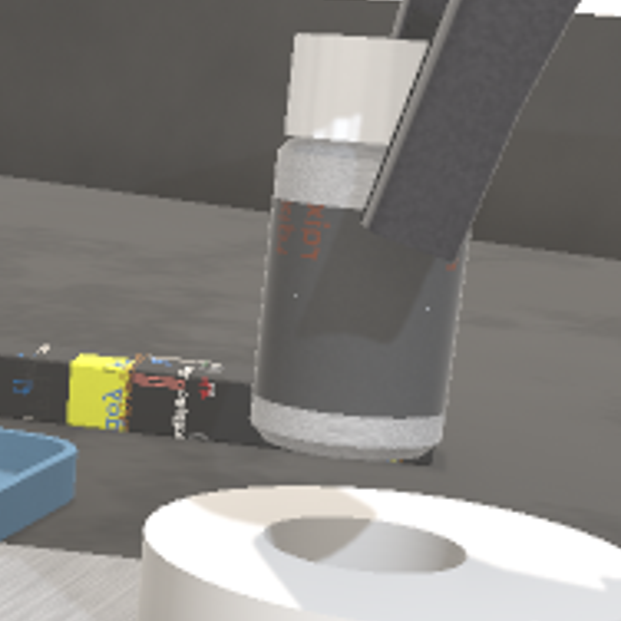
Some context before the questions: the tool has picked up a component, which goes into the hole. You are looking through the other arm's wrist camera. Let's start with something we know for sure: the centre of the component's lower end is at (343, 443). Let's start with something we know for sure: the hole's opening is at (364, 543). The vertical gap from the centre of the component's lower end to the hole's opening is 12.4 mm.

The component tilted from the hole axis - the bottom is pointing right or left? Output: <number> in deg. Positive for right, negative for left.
0
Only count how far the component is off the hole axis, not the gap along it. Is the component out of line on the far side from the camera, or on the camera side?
On the far side from the camera, 4 mm.
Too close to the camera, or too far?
Too far.
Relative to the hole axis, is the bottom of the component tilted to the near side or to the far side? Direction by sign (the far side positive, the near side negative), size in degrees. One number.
-2
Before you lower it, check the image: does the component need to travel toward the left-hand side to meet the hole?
No
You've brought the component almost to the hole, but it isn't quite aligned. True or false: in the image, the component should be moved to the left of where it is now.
False
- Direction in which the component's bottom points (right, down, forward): [-0.08, 0.94, 0.33]
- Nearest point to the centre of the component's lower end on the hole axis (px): (376, 453)
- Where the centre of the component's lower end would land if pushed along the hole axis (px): (332, 532)
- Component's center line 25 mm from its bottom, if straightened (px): (367, 253)
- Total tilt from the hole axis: 2°
